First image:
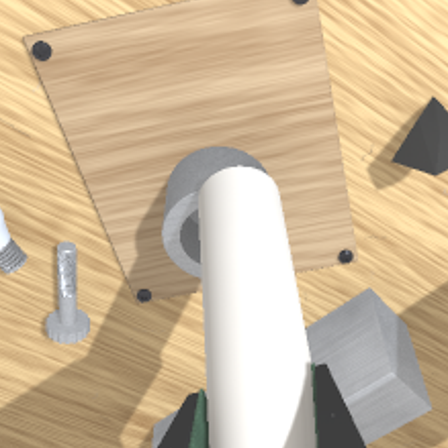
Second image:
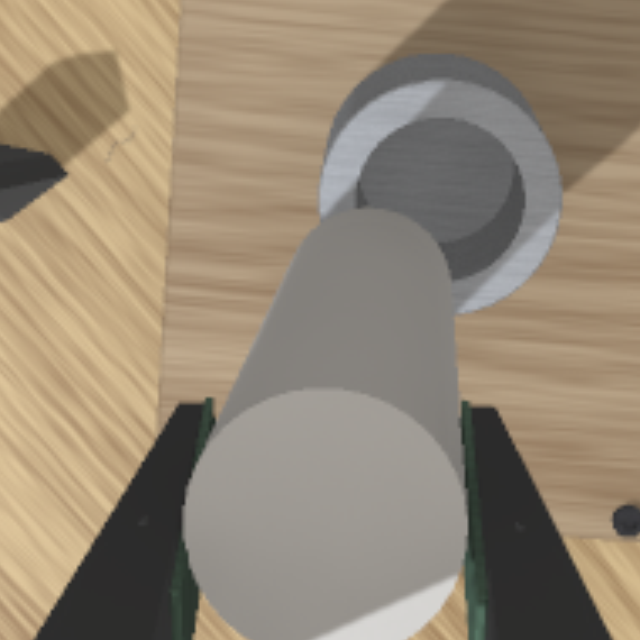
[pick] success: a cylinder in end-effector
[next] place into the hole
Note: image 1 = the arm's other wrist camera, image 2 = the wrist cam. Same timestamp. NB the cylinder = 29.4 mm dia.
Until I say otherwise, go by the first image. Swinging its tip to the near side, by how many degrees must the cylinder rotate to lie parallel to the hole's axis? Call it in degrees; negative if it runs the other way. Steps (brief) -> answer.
If it were straight, the cylinder would be seen about 32° from end-on
It's seen about 37° from end-on
Its tail end leans 37 - 32 = 5° to the far side, so its tip points to the near side
Answer: -5

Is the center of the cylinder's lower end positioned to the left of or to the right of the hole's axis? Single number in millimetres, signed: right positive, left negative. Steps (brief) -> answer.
Tip at (239, 200), hole at (219, 237)
Gap along the axis ≈ 3.1 mm
Pushed straight in, it lands at (239, 195)
Its miss has a component of 19.8 px right
Scale that way ≈ 2.69 px/mm
Offset = 19.8 / 2.69 = 7.4 mm
Answer: 7.4

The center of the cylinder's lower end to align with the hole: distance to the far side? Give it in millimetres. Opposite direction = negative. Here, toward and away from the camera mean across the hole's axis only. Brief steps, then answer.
The first image: tip at (239, 200), hole at (219, 237)
The second image: tip at (369, 289), hole at (440, 200)
Let g be the gap along the axis, d the offset away from the first image's camera, and s the offset to the right in the first image
s ≈ 7.3 mm
In the first image it looks -13.5 mm out along the axis: 0.58 g + 0.82 d - 0.02 s = -13.5
In the second image it looks 14.1 mm out along the axis: 0.24 g - 0.88 d - 0.41 s = 14.1
Solving: g = 3.2 mm, d = -18.6 mm
Answer: 18.6

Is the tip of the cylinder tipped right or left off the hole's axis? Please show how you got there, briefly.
Tip at (239, 200)
50 mm back along its center line: (250, 297)
If it were straight, that would be at (242, 288)
The difference has a component of 8.3 px right
At about 3.27 px/mm, that's 8.3 / 3.27 = 2.5 mm
Its tail end leans asin(2.5 / 50) = 3° that way, so its tip points left
Answer: left
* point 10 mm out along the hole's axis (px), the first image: (219, 252)
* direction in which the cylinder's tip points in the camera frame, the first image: [-0.11, -0.67, 0.73]
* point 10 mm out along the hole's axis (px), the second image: (441, 214)
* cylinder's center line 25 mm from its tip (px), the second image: (363, 321)
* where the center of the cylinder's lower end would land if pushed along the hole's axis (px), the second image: (369, 283)
